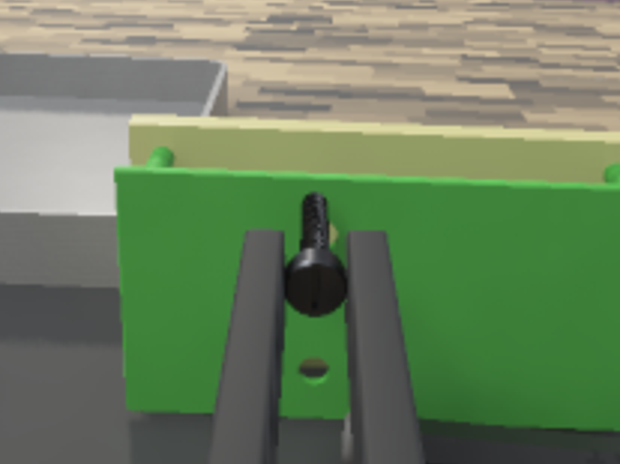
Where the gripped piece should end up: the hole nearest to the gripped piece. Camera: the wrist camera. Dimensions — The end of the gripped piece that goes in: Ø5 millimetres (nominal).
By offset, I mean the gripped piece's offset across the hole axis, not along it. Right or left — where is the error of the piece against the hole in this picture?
Left
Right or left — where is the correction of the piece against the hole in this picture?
Right
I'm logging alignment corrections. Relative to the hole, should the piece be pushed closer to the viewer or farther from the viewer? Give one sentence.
It should be pushed farther from the viewer.
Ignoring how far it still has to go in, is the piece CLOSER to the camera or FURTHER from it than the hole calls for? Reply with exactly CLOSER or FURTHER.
CLOSER
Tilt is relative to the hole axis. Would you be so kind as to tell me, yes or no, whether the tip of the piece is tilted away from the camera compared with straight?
Yes
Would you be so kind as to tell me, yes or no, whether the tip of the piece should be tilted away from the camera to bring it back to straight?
No
